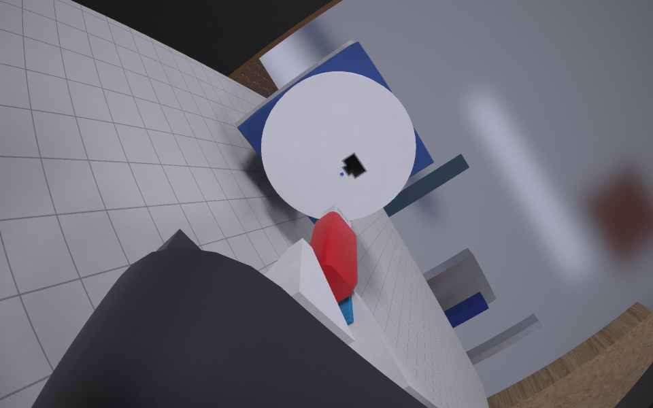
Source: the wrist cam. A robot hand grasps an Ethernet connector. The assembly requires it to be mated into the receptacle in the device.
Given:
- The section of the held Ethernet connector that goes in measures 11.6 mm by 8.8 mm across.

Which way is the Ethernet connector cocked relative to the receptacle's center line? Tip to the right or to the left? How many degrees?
Right, 3°
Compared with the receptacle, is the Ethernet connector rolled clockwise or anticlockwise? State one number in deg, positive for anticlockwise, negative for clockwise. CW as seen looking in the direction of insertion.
4
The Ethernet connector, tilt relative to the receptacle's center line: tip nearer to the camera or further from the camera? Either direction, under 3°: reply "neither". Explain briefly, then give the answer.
Tip at (337, 217)
50 mm back along its center line: (330, 278)
If it were straight, that would be at (341, 289)
The difference has a component of 11.7 px nearer to the camera
At about 2.46 px/mm, that's 11.7 / 2.46 = 4.8 mm
Its tail end leans asin(4.8 / 50) = 6° that way, so its tip points further from the camera
So: Further
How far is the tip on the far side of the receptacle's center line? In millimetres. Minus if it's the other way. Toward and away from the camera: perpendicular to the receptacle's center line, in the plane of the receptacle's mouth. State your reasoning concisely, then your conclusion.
Tip at (337, 217), receptacle at (354, 165)
Gap along the axis ≈ 45.1 mm
Pushed straight in, it lands at (334, 180)
Its miss has a component of 11.9 px further from the camera
Scale that way ≈ 1.67 px/mm
Offset = 11.9 / 1.67 = 7.1 mm
So: 7.1
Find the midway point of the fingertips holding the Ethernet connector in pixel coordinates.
(326, 272)
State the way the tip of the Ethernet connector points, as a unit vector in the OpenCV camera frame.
[0.07, -0.35, 0.94]
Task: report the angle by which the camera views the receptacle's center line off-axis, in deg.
19°
